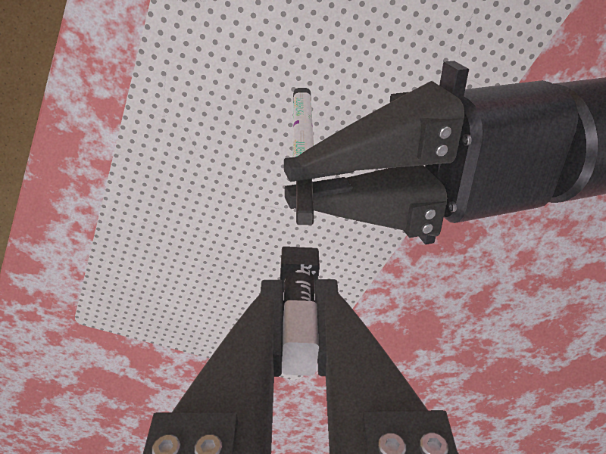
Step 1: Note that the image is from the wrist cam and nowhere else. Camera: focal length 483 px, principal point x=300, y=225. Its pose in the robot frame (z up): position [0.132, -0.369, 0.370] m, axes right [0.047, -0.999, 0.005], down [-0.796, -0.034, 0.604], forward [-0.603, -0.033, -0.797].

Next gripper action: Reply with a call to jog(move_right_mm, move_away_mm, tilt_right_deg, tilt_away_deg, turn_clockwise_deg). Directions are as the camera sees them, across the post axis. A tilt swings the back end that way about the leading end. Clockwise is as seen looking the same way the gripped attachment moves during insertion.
jog(2.4, 1.3, 0, 0, -4)

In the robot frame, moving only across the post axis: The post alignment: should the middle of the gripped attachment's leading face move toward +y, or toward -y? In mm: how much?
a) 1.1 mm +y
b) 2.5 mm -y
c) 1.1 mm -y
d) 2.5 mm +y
b

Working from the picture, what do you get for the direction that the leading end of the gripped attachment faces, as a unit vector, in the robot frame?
[-0.03, 0.00, -1.00]

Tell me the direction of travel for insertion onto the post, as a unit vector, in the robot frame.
[-0.03, 0.00, -1.00]

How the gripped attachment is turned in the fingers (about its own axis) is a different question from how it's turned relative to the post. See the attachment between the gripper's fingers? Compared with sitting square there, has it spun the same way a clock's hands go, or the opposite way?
It has spun the same way as a clock's hands, by 4°.

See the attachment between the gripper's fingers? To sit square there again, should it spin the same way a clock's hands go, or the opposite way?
It should spin the opposite way to a clock's hands, by 4°.

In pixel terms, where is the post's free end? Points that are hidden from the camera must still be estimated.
x=305, y=218

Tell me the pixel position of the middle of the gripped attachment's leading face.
x=299, y=260

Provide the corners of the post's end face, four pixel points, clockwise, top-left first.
x=297, y=213, x=312, y=212, x=312, y=224, x=297, y=224

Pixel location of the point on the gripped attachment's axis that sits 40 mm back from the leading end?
x=299, y=354

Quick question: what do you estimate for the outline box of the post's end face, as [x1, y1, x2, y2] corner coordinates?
[297, 212, 312, 224]

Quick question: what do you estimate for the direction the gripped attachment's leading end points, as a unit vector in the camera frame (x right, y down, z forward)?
[-0.01, -0.58, 0.81]

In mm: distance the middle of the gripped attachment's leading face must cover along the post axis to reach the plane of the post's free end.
26.8 mm

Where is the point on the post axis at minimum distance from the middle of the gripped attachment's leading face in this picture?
x=306, y=263

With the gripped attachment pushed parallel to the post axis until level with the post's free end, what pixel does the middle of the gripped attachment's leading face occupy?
x=298, y=216
